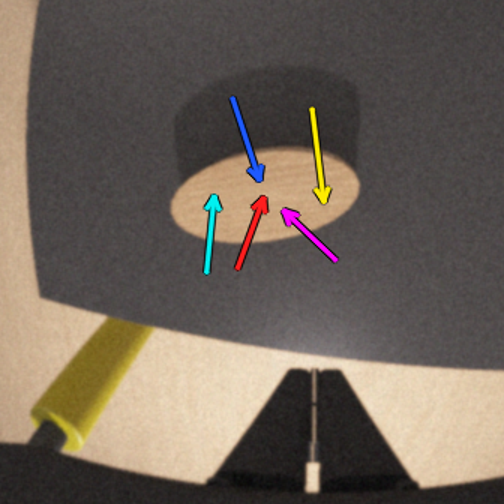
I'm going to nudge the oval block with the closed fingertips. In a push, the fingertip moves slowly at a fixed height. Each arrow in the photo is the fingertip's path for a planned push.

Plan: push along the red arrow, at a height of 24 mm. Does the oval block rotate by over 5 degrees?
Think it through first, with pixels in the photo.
The push goes from [237, 268] to [263, 198].
In the photo, it goes mostly up.
The center of mass is at [263, 193].
The push's line passes through the center of mass.
Pushing up, through the center of mass, slides it with almost no turn.
Answer: No
